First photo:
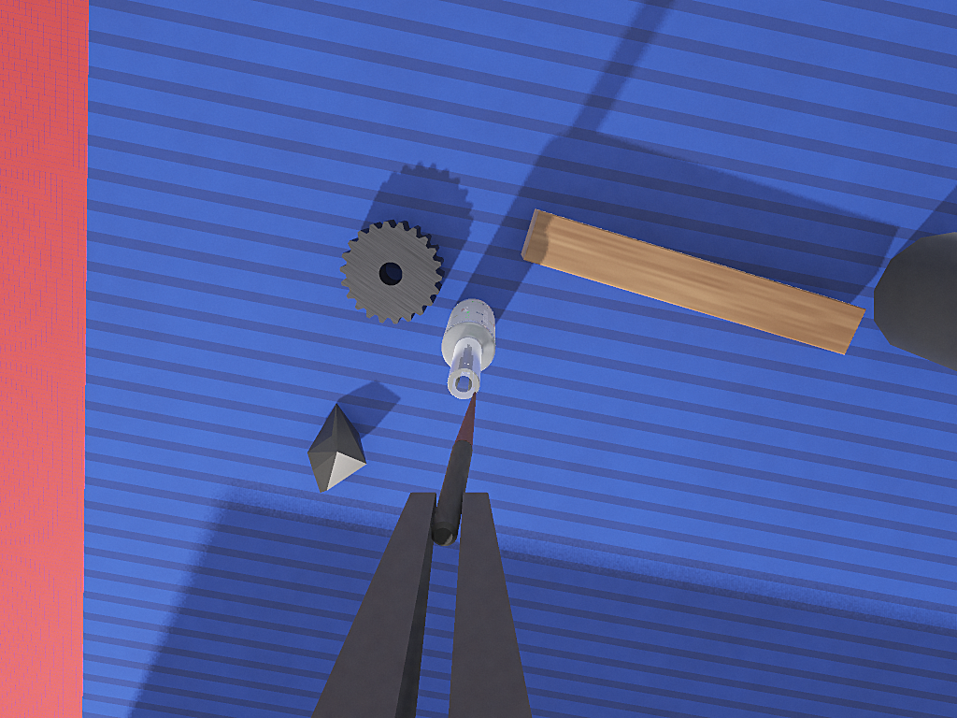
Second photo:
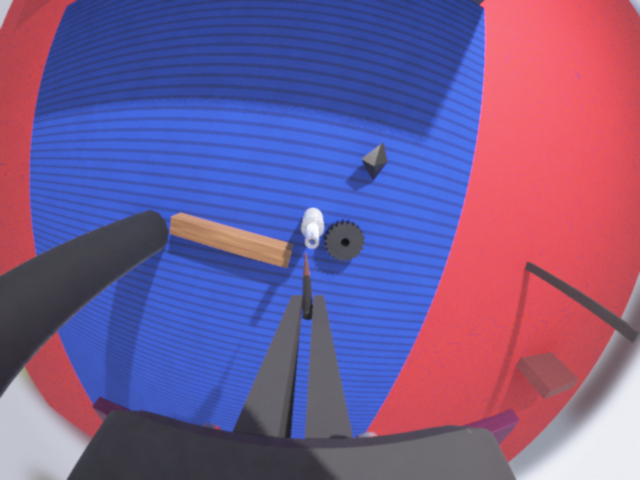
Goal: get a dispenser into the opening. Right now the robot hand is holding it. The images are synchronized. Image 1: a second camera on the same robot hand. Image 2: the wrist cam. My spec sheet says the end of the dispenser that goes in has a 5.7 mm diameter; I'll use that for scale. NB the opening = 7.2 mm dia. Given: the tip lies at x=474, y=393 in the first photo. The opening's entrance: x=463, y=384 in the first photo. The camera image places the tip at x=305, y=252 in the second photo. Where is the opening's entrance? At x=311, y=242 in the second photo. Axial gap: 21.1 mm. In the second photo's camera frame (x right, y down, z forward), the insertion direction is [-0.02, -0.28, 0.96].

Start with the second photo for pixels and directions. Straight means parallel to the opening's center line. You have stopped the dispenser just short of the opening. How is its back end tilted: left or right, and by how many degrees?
Right, 3°
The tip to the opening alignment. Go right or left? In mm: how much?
right, 4.9 mm
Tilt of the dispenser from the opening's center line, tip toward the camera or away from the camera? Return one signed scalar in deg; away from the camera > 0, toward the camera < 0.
-1
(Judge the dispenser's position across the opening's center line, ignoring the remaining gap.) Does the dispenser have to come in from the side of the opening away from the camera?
Yes
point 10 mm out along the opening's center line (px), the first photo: x=462, y=391
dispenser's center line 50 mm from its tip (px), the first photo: x=463, y=445
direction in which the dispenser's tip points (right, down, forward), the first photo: [0.06, -0.26, 0.96]
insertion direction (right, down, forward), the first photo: [0.02, -0.27, 0.96]
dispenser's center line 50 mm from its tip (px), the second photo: x=306, y=276
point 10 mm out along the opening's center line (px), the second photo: x=311, y=245
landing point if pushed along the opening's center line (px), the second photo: x=306, y=245
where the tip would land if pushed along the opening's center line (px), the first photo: x=476, y=376
